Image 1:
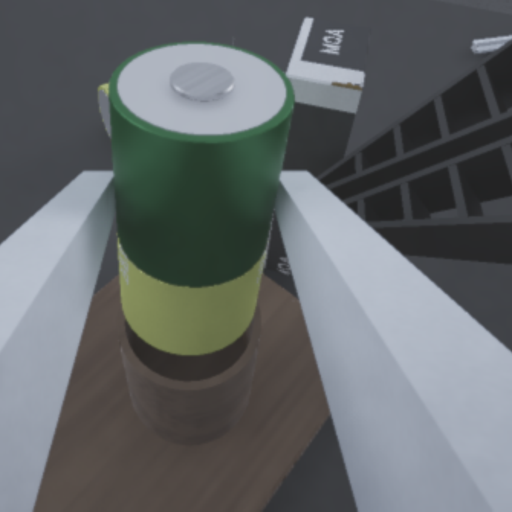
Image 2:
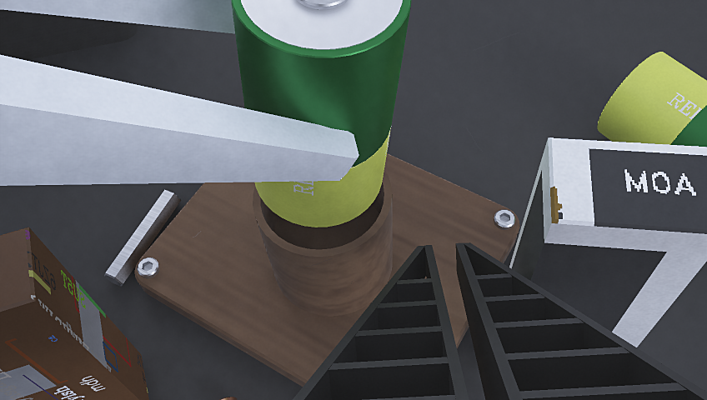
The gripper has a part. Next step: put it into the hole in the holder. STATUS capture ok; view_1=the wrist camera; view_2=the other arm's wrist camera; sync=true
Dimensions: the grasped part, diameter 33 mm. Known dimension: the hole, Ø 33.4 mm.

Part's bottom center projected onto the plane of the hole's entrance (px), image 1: (189,316)
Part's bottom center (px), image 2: (318,171)
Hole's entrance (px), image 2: (322,194)
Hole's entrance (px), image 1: (189,316)
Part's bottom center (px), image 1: (188,294)
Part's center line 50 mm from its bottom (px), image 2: (321,31)
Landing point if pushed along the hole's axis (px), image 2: (322,194)
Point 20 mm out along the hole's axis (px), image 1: (188,274)
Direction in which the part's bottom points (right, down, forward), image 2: [-0.05, 0.51, 0.86]
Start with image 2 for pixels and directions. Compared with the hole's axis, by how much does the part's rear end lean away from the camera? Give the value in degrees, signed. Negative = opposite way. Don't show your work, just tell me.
-2.4
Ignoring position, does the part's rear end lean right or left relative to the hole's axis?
Right
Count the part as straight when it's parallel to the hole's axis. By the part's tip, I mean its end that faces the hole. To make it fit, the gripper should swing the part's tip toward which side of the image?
Right
